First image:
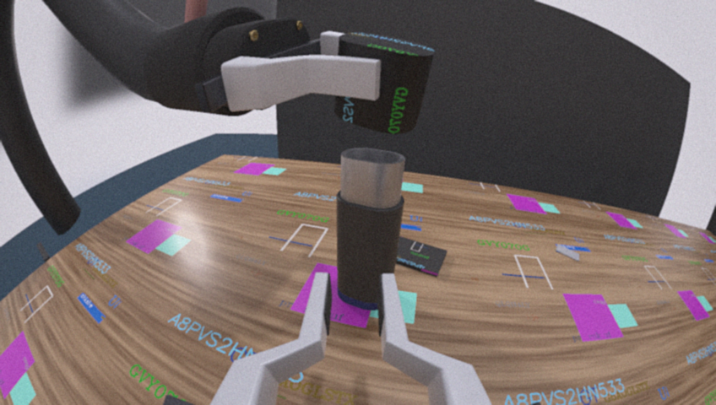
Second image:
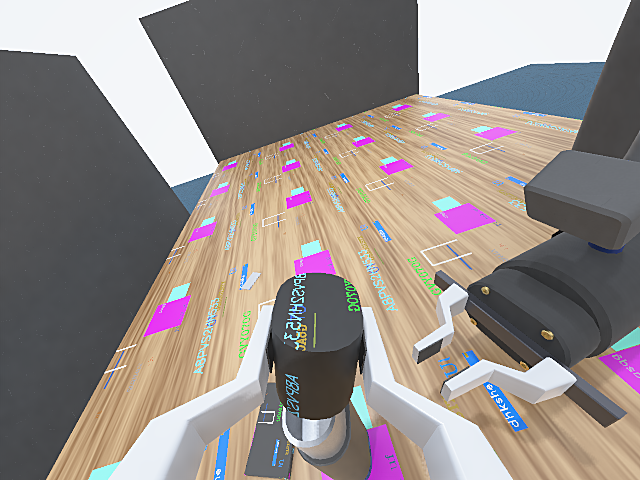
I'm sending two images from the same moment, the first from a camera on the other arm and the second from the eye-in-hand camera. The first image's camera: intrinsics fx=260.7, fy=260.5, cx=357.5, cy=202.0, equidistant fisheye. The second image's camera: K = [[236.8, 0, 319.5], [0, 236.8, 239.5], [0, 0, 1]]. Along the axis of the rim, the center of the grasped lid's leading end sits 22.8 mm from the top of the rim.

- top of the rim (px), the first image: (372, 155)
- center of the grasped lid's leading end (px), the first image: (375, 113)
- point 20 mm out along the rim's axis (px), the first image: (374, 116)
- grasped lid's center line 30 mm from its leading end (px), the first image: (385, 50)
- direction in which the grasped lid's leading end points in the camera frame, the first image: [-0.10, 0.68, 0.73]
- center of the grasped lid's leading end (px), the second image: (315, 368)
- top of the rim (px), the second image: (308, 400)
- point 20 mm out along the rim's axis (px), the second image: (294, 383)
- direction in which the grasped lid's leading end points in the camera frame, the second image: [-0.03, 0.89, 0.45]
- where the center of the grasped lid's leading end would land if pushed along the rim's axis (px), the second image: (328, 389)
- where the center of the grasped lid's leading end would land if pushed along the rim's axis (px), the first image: (373, 161)
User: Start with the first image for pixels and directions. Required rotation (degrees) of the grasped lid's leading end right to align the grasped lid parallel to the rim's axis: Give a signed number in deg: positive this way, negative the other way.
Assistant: 5
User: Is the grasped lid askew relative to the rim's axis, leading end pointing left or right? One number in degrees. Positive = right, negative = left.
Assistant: -5
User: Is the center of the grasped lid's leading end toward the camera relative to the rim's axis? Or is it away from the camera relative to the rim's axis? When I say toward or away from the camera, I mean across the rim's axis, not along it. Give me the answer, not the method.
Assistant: toward
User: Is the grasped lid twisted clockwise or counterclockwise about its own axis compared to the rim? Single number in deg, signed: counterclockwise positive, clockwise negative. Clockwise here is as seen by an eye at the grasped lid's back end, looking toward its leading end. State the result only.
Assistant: 1
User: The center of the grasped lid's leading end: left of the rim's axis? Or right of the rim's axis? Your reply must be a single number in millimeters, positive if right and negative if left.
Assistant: 0.3
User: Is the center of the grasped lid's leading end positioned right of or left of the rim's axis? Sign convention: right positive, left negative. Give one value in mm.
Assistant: 0.3
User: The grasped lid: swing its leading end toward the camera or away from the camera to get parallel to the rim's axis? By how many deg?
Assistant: toward, 20 deg
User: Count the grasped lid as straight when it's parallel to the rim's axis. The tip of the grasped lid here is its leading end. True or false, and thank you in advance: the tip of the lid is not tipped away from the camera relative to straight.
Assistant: False
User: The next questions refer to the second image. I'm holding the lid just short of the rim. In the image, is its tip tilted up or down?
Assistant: Down
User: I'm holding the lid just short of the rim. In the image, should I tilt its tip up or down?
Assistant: Up
